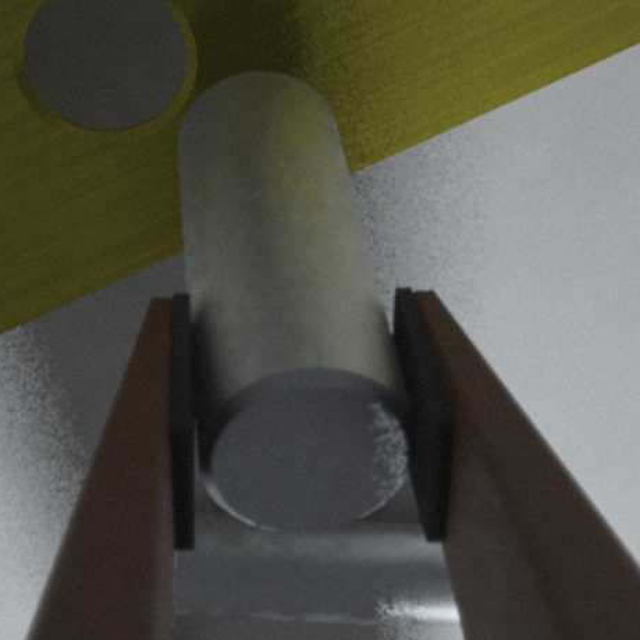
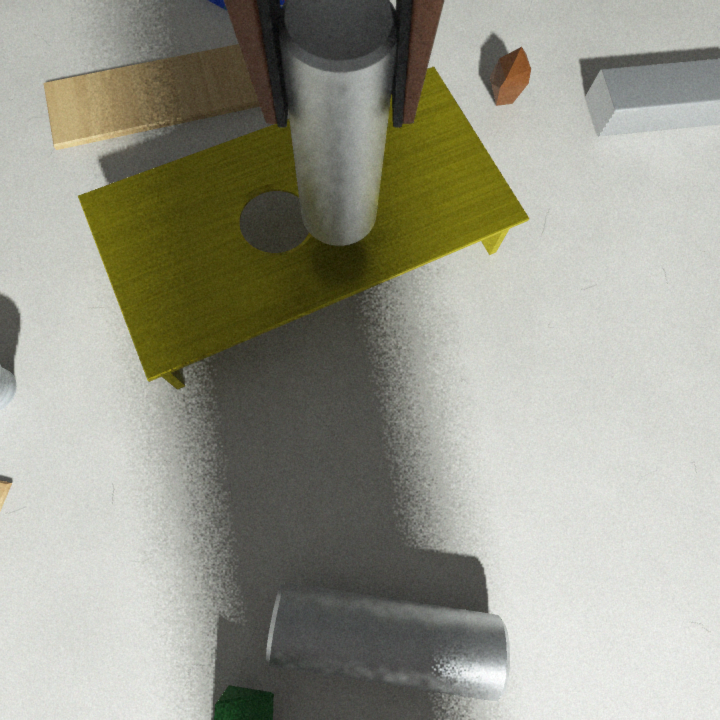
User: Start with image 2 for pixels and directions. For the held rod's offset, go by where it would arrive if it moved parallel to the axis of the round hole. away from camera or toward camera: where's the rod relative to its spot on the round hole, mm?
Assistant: toward camera, 9.0 mm
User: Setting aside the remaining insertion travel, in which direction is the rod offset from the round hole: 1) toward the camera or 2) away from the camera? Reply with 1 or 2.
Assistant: 1
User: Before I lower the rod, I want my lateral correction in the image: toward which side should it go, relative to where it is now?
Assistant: The left.
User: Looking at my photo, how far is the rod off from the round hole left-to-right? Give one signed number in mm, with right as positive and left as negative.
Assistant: +19.8 mm
